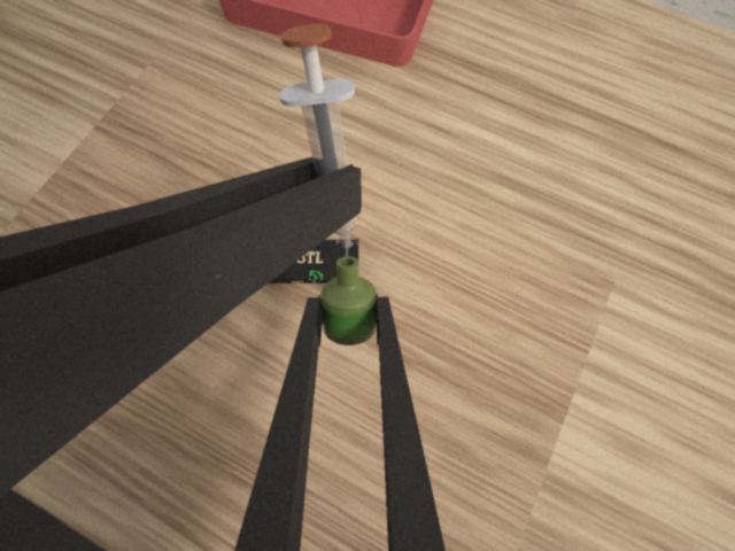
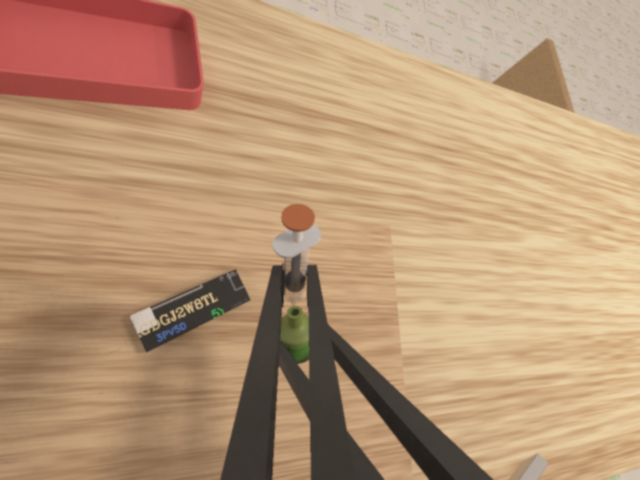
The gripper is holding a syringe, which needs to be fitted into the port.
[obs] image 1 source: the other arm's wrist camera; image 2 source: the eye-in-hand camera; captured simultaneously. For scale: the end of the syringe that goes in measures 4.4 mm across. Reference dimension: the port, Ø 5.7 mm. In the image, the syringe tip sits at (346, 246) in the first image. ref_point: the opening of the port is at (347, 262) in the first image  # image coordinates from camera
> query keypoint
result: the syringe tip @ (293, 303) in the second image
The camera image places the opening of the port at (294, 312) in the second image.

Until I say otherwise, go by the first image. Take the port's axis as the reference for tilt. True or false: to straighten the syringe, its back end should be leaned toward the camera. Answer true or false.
false
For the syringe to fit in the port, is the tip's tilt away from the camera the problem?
Yes
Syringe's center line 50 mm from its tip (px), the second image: (296, 255)
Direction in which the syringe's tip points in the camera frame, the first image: [0.10, 0.67, 0.74]
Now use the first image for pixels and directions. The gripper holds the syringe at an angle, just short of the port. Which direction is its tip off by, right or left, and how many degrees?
Right, 6 degrees
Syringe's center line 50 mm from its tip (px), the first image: (324, 132)
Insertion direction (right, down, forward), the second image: [-0.01, 0.78, 0.63]
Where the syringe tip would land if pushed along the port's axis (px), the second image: (294, 311)
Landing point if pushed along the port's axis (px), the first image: (347, 261)
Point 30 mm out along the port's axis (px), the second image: (293, 276)
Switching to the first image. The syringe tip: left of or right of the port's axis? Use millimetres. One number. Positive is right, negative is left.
0
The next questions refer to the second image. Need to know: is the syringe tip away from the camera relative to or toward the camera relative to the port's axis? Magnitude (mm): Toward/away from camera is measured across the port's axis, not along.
0 mm
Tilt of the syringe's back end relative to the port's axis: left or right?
Right
